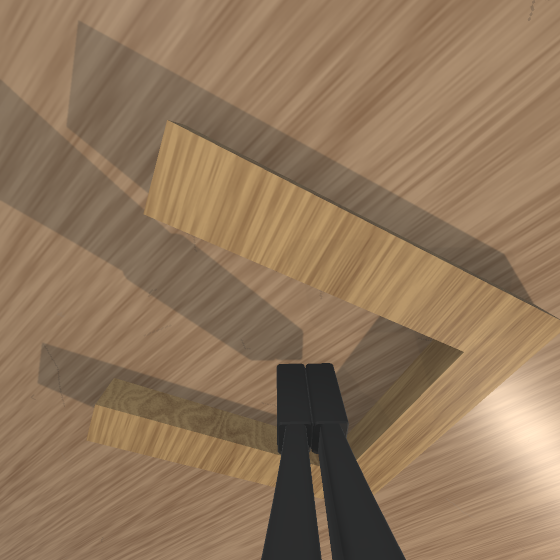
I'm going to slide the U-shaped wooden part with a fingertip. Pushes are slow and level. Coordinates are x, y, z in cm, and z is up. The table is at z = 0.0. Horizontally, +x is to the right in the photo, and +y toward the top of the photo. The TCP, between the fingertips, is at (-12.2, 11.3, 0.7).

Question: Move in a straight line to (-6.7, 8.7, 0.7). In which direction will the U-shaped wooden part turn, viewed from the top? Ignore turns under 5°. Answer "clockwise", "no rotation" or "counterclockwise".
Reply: no rotation

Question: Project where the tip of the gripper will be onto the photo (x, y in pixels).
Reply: (429, 419)

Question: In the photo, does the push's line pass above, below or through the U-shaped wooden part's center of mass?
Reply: Through it
